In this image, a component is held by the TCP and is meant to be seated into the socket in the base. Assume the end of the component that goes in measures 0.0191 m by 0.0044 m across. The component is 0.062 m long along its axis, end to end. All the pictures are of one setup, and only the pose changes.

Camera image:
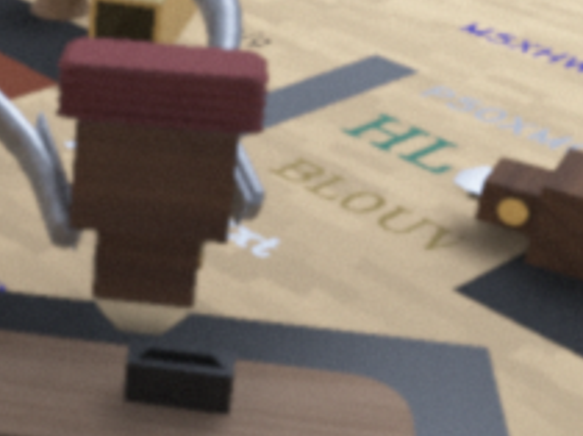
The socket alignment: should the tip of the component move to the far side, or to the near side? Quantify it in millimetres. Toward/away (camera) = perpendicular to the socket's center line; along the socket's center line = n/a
far side, 7 mm
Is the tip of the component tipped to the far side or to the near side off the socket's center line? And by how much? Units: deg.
near side, 7°
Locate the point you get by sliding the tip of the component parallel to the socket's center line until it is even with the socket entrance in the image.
x=137, y=372

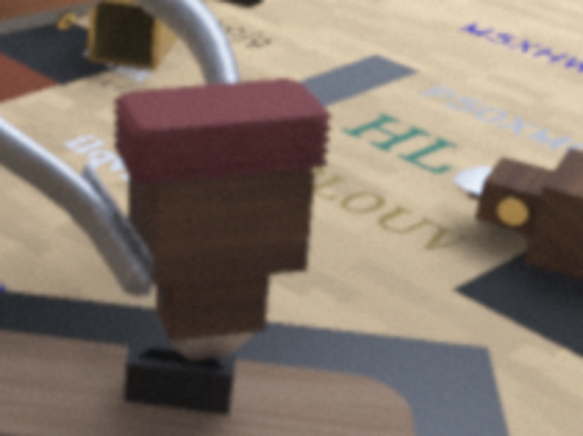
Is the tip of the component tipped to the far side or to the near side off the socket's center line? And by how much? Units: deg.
near side, 1°
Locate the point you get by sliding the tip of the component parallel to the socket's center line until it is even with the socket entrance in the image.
x=207, y=360

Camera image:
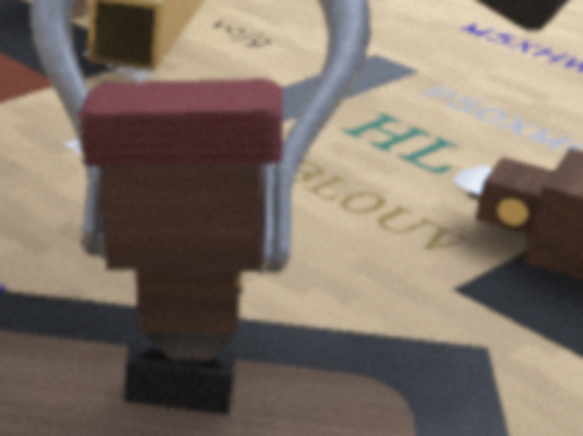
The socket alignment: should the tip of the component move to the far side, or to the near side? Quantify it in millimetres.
far side, 1 mm
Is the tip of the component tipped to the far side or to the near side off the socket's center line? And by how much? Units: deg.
near side, 5°
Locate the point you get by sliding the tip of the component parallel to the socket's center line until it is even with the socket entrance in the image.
x=190, y=362

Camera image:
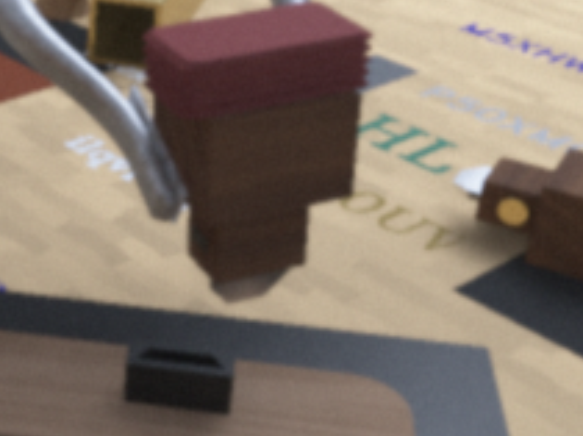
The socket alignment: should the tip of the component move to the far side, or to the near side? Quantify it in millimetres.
0 mm
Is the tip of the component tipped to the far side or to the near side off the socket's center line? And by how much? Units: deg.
0°
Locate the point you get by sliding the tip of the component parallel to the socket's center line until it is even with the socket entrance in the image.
x=235, y=365

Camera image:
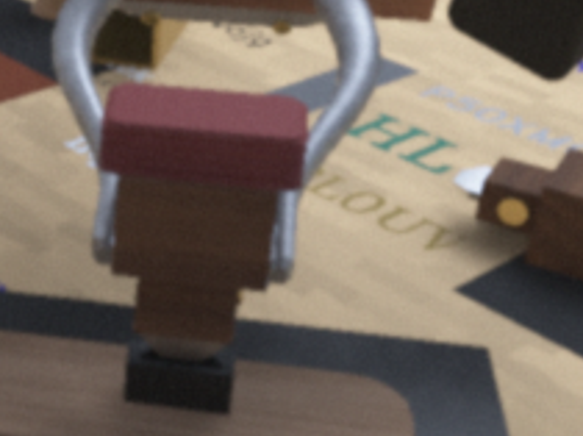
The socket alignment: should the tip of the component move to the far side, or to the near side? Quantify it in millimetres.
0 mm
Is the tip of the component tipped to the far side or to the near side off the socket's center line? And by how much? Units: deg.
0°
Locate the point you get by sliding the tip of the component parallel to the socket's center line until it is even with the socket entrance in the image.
x=181, y=357

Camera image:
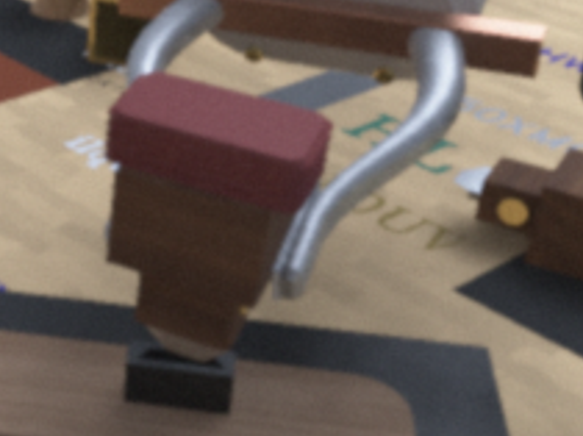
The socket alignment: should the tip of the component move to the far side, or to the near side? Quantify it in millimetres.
far side, 3 mm
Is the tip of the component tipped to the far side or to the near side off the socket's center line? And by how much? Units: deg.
far side, 5°
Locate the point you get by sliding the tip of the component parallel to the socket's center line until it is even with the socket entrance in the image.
x=184, y=366

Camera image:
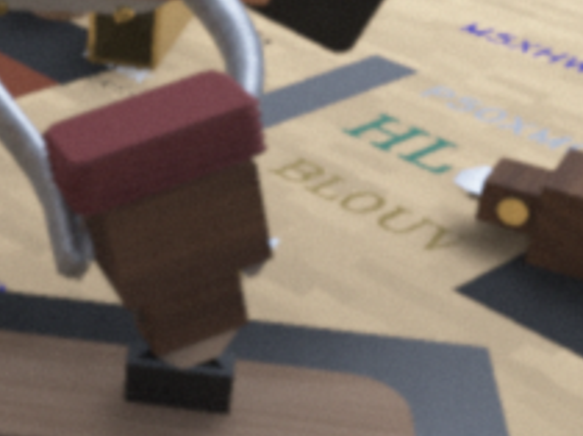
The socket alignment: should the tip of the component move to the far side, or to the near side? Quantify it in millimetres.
far side, 5 mm
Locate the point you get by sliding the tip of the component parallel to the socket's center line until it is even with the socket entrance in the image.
x=198, y=373

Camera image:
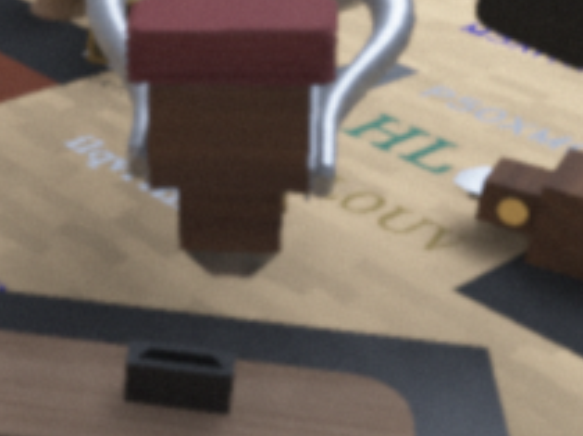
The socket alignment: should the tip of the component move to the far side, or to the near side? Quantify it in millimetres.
near side, 6 mm
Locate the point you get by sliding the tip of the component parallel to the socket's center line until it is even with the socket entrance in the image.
x=222, y=347
